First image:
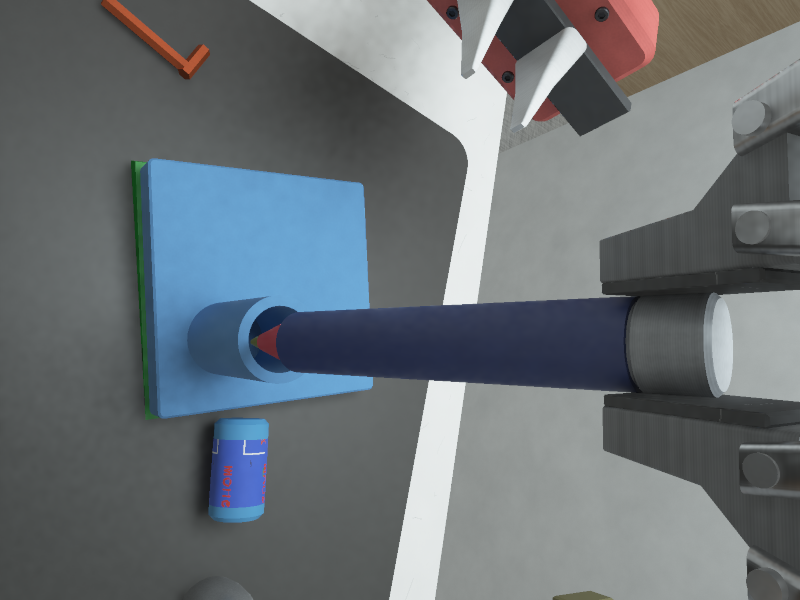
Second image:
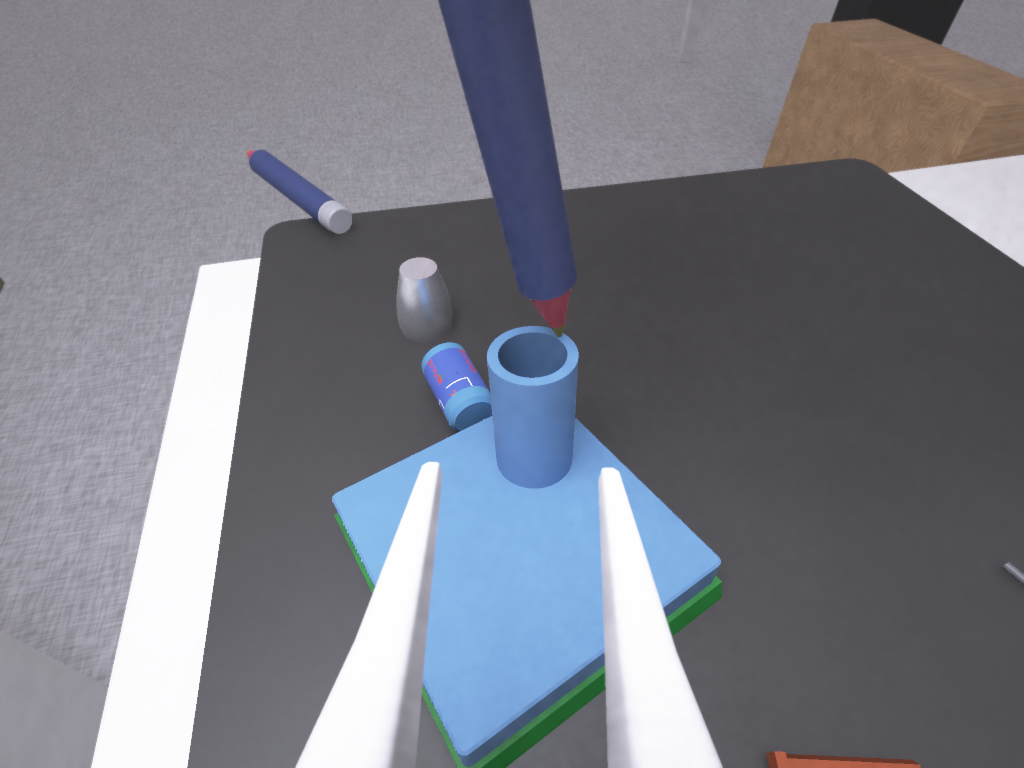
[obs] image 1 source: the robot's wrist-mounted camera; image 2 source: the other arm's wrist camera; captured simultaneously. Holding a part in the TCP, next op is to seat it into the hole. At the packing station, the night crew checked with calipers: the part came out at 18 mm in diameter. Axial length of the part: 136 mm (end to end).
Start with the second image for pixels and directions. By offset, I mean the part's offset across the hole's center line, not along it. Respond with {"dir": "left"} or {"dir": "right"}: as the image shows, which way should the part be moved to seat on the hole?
{"dir": "left"}

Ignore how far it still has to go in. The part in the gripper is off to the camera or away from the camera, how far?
Away from the camera, 6.6 mm.

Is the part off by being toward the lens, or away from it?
Away from the lens, 6.6 mm.

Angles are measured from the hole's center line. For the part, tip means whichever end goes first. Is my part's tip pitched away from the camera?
Yes.

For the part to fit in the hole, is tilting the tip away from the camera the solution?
No

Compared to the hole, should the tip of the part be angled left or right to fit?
Left.
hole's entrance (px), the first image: (280, 339)
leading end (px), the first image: (252, 341)
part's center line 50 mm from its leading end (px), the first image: (362, 342)
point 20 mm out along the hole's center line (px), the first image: (308, 339)
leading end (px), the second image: (559, 335)
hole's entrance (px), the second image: (532, 354)
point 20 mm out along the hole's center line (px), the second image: (531, 304)
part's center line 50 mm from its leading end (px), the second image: (530, 205)
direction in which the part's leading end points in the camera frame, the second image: [0.22, 0.62, 0.75]
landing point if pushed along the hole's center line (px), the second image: (559, 341)
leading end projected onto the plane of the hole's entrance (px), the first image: (249, 341)
